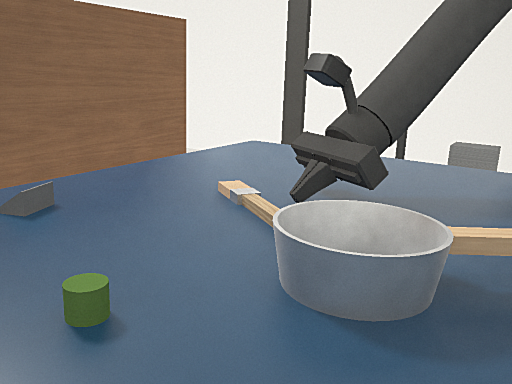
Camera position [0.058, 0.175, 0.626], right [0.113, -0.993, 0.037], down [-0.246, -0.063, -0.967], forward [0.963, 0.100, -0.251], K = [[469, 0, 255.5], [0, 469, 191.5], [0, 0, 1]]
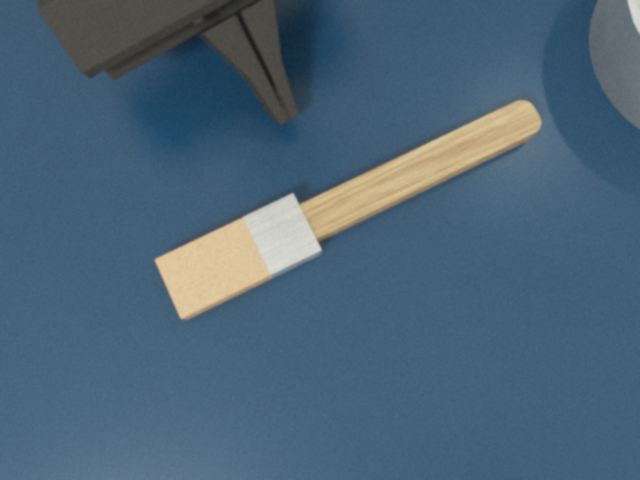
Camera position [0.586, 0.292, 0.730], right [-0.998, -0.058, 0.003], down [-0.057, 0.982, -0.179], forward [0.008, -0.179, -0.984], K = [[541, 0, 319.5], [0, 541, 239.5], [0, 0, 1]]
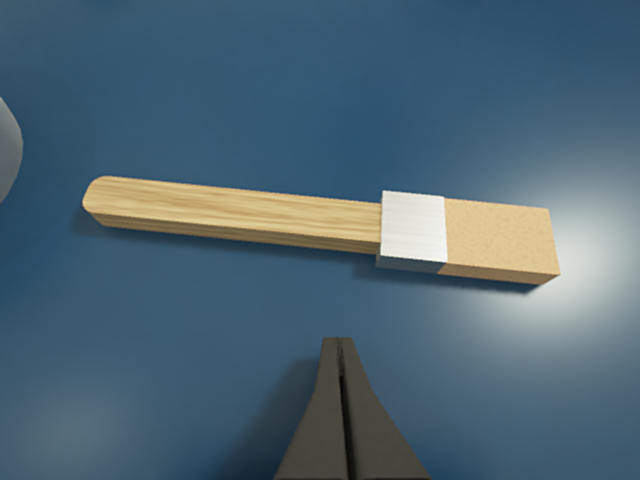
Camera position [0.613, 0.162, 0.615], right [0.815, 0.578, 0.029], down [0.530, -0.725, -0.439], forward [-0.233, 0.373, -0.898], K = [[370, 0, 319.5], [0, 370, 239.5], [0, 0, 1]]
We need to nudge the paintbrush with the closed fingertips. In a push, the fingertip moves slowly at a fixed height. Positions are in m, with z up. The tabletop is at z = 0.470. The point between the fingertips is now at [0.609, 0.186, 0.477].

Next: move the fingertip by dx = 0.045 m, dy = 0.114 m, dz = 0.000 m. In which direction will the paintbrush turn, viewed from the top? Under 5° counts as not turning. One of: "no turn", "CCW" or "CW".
CCW
